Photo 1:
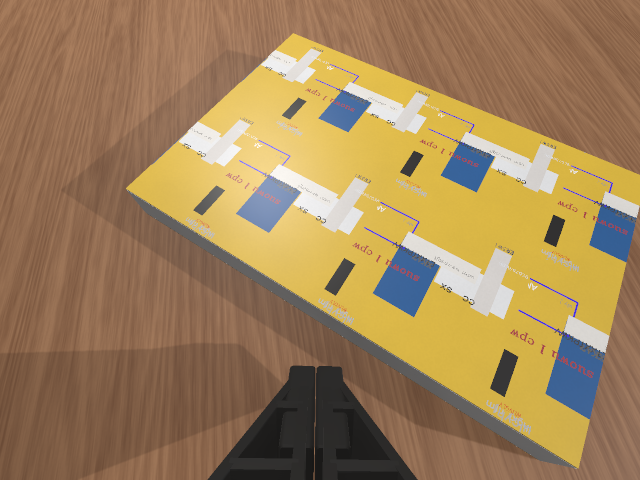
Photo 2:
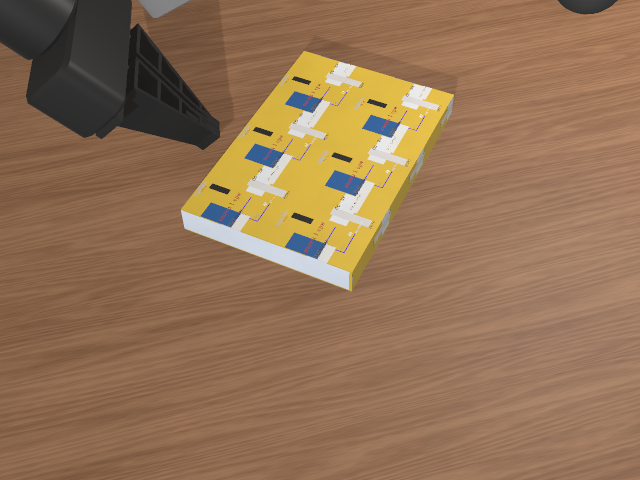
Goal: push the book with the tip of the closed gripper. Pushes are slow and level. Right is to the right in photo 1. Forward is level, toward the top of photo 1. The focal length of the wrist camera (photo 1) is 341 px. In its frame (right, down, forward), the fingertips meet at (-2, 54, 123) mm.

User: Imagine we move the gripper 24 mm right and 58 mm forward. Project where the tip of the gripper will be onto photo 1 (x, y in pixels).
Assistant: (371, 245)

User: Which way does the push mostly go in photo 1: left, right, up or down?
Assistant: up

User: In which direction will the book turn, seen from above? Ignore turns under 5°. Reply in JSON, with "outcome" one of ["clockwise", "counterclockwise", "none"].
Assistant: {"outcome": "none"}

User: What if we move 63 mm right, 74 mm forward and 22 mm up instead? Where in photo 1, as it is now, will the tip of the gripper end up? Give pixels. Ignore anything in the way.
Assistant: (473, 187)

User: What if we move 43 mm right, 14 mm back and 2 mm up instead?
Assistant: (443, 435)

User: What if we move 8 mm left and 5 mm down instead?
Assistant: (294, 389)
